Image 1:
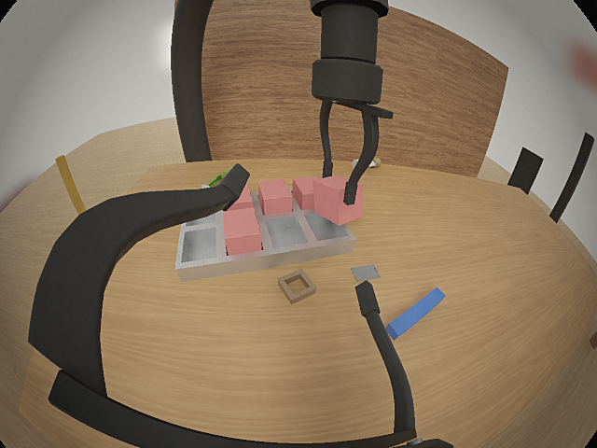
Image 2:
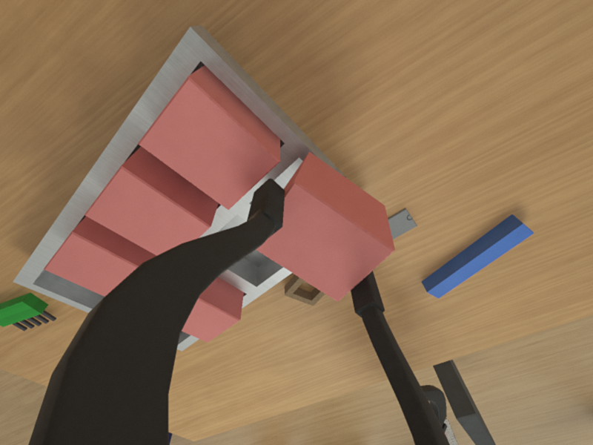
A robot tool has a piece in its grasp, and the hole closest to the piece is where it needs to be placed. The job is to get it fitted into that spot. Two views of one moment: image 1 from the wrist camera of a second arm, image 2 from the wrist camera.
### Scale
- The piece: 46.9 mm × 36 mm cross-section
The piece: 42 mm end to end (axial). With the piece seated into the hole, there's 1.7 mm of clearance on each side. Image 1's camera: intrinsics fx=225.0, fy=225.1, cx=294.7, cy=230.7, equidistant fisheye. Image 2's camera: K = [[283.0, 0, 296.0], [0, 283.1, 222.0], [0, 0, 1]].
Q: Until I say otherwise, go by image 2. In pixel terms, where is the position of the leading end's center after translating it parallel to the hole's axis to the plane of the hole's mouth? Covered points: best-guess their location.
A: [323, 192]
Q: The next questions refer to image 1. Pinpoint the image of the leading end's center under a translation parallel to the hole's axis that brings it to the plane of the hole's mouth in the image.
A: [336, 223]
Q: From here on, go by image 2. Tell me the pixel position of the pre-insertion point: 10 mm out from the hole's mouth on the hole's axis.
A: [305, 218]
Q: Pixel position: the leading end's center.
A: [326, 204]
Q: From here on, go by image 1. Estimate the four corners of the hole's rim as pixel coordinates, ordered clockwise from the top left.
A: [303, 214], [331, 211], [348, 235], [317, 241]
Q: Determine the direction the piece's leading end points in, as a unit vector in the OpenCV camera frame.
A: [0.09, 0.88, 0.47]
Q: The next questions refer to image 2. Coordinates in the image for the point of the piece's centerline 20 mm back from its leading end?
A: [323, 222]
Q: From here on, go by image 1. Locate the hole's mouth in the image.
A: [325, 224]
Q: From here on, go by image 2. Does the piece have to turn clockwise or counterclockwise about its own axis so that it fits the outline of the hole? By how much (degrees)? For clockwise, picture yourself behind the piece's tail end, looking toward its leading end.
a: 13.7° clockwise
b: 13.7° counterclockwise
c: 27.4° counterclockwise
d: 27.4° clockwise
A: a
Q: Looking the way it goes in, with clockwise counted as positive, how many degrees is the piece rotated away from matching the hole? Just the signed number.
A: -13.7
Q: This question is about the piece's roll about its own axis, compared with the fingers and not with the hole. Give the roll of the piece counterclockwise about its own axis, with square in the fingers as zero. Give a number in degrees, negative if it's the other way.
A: 14.1
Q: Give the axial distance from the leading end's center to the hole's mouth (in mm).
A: 12
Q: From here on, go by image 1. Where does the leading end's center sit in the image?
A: [338, 215]
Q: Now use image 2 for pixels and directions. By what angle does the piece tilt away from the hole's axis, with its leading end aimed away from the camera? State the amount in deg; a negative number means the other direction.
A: 9.9
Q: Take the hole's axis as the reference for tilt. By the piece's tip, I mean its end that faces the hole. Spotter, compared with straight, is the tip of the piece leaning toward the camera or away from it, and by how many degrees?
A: Away from the camera, 9.9°
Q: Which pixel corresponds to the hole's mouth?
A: [304, 208]
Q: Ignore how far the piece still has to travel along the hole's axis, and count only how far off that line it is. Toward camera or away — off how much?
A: 8 mm toward the camera.
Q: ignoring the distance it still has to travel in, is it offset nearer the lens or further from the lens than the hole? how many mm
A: nearer the lens, 8 mm
